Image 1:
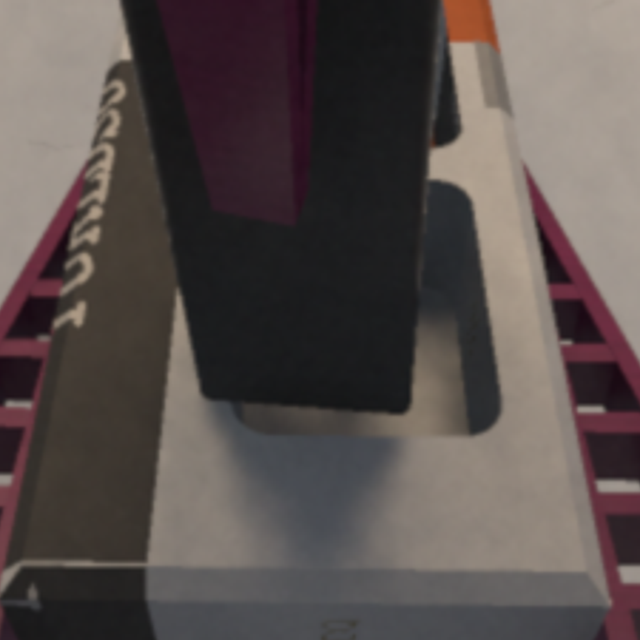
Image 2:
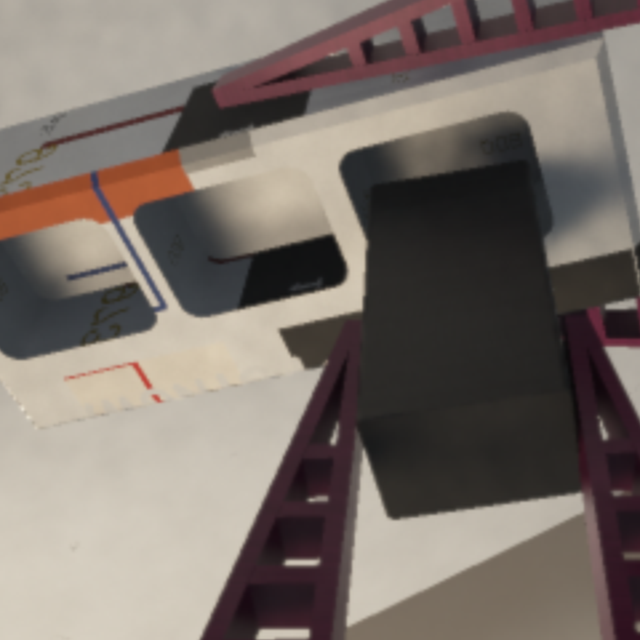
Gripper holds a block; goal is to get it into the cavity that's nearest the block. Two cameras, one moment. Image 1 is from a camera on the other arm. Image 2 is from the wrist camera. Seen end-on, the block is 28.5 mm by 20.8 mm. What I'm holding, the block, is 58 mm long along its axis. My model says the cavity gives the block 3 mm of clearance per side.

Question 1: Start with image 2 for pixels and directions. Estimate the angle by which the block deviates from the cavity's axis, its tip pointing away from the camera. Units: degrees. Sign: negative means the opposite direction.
-2
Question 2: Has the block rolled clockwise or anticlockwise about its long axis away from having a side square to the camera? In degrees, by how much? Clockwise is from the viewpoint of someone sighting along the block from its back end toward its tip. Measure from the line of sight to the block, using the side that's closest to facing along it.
6° anticlockwise
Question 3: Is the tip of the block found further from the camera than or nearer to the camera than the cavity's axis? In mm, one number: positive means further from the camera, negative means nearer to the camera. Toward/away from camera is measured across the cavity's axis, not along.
4.4
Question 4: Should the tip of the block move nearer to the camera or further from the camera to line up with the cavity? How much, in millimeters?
4.4 mm nearer
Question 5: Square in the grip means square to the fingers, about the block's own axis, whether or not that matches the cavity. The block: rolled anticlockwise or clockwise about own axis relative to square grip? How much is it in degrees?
9° anticlockwise
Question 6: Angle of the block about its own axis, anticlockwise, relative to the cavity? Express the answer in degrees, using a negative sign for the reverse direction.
-6
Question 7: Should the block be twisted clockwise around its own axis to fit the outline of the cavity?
no
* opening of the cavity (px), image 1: [361, 293]
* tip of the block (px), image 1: [317, 291]
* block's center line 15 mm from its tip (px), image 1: [313, 197]
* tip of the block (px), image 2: [457, 220]
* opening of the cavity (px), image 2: [448, 196]
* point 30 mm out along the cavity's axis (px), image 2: [447, 294]
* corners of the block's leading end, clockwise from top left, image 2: [367, 184], [528, 157], [542, 254], [392, 278]
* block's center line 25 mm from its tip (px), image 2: [463, 306]
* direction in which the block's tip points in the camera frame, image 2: [-0.05, -0.64, 0.77]
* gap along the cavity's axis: 0.9 mm
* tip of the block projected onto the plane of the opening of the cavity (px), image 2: [457, 218]
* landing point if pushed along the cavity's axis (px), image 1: [317, 296]
